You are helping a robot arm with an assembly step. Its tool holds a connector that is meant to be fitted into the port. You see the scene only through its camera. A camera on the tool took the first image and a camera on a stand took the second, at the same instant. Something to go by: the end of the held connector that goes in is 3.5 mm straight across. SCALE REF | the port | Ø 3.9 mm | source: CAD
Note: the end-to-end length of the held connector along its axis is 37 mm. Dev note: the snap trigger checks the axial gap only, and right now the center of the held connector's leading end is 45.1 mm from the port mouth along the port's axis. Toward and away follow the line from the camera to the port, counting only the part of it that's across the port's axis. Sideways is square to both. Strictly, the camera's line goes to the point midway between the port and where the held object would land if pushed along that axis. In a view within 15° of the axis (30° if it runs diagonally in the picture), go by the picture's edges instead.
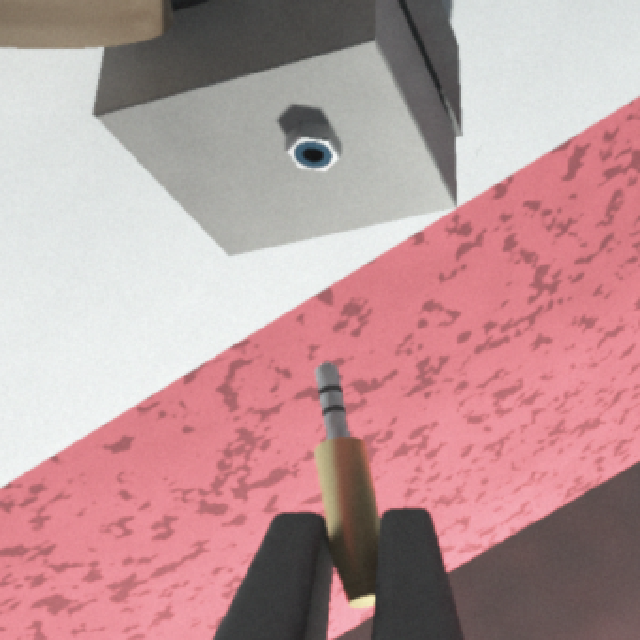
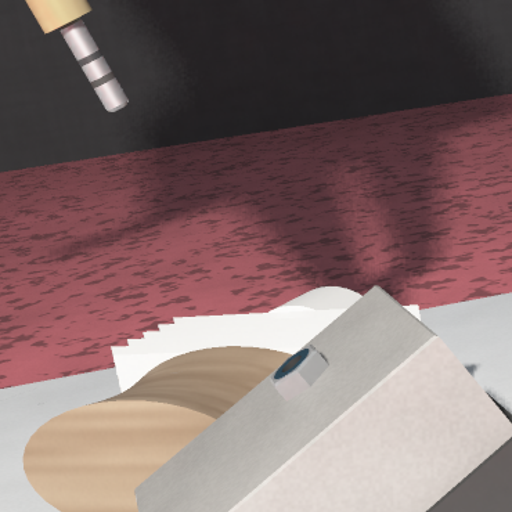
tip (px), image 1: [326, 367]
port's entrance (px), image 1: [313, 154]
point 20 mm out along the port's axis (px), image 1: [309, 249]
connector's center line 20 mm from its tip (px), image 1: [346, 486]
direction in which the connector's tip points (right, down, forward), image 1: [-0.22, -0.88, 0.42]
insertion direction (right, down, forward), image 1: [-0.03, -0.93, 0.38]
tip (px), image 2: [119, 108]
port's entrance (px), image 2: [291, 364]
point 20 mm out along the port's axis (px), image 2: [205, 266]
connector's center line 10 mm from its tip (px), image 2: [83, 46]
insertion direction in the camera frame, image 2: [0.58, 0.73, 0.36]
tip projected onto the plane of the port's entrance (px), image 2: [316, 334]
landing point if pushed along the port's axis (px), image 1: [333, 131]
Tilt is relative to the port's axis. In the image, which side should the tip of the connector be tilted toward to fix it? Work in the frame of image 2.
Right
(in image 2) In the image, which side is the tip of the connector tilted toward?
Left
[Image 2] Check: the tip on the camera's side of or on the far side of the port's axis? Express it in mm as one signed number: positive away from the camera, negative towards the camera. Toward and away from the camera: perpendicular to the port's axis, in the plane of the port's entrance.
3.9
